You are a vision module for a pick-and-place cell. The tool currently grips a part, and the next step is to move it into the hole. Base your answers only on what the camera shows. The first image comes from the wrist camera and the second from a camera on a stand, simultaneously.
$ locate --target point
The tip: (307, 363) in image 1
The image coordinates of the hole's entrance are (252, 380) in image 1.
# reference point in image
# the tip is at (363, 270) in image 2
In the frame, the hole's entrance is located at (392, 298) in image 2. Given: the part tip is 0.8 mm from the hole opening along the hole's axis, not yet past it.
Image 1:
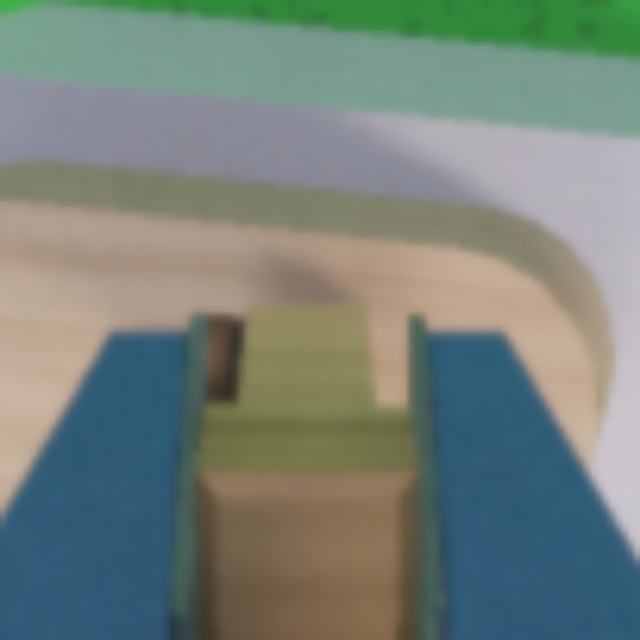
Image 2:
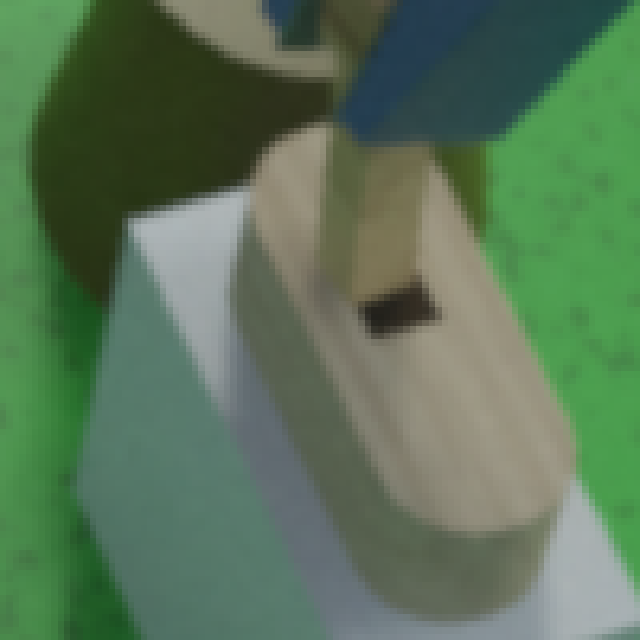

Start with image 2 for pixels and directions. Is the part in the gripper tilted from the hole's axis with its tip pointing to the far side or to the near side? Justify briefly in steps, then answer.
Tip at (363, 270)
10 mm back along its center line: (372, 202)
If it were straight, that would be at (378, 215)
The difference has a component of 12.0 px to the far side
At about 8.47 px/mm, that's 12.0 / 8.47 = 1.4 mm
Its tail end leans asin(1.4 / 10) = 8° that way, so its tip points to the near side
Answer: Near side
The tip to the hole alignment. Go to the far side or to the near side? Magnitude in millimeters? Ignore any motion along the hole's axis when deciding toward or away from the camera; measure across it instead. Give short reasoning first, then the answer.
Image 2: tip at (363, 270), hole at (392, 298)
Image 1: tip at (307, 363), hole at (252, 380)
Let g be the gap along the axis, d the offset away from image 2's camera, and s the offset to the right in image 2
s ≈ -3.4 mm
In image 2 it looks 1.9 mm out along the axis: 0.56 g + 0.83 d = 1.9
In image 1 it looks 1.8 mm across the axis (right is positive): 1.0 d + 0.01 s = 1.8
Solving: g = 0.7 mm, d = 1.8 mm
Answer: Near side, 1.8 mm
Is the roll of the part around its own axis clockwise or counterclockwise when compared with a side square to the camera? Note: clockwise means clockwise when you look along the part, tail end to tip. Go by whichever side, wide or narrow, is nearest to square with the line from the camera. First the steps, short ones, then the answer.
Across its tip, its midline runs from (331, 282) to (395, 259)
Square to the camera, that would run from (327, 266) to (400, 275)
So it's rolled about 34° counterclockwise
Answer: Counterclockwise
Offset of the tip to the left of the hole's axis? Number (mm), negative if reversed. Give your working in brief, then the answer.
Tip at (363, 270), hole at (392, 298)
Gap along the axis ≈ 0.8 mm
Pushed straight in, it lands at (362, 275)
Its miss has a component of 34.4 px left
Scale that way ≈ 10.21 px/mm
Offset = 34.4 / 10.21 = 3.4 mm
Answer: 3.4
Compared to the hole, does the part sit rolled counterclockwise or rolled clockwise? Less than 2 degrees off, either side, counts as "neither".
Counterclockwise
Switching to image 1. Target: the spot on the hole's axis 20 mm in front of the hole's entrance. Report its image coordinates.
(184, 458)
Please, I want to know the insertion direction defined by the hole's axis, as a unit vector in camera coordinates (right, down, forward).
[0.17, -0.01, 0.99]
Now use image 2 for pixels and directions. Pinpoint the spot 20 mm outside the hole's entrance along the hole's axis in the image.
(422, 186)
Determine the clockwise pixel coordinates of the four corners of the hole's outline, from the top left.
(340, 277), (412, 256), (444, 319), (371, 341)
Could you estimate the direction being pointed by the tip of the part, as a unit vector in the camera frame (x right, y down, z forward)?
[0.01, 0.67, 0.75]
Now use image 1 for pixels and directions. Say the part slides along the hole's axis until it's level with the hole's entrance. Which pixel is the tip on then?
(309, 360)
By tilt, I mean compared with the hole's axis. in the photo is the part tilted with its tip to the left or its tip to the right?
left
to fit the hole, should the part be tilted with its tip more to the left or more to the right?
right
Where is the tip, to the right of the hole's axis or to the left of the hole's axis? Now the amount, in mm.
Right, 3.5 mm
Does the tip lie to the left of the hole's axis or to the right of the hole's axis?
Right
